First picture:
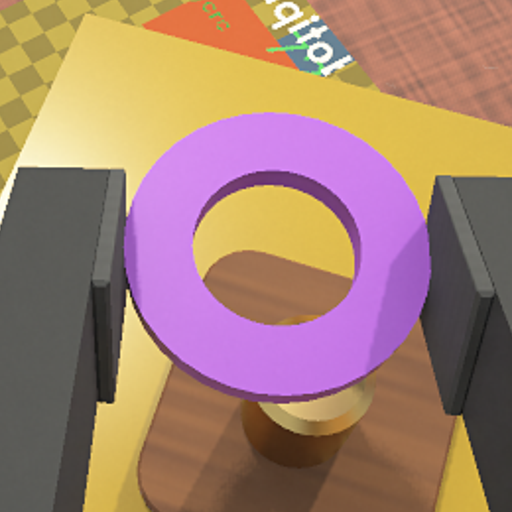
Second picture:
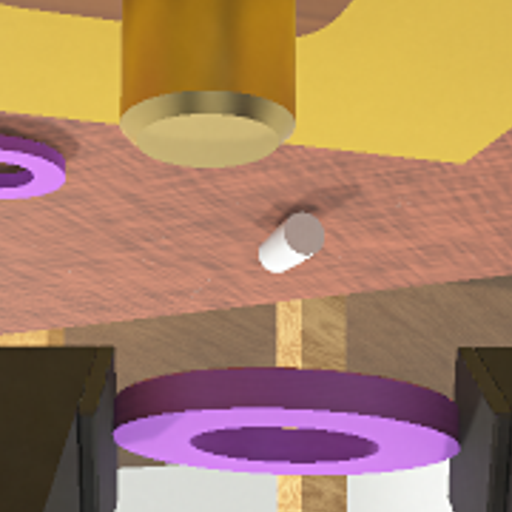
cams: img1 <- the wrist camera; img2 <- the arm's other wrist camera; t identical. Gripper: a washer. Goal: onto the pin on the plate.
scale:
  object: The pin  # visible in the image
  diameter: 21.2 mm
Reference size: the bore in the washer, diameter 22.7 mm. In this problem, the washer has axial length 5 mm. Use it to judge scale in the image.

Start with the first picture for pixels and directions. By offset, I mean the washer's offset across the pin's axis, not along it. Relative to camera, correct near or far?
Near
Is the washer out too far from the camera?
Yes
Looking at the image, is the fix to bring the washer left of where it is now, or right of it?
The fix is to bring it right.
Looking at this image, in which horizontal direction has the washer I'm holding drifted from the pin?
To the left.
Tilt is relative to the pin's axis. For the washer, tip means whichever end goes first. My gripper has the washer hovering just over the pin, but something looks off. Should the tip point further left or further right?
Further right.
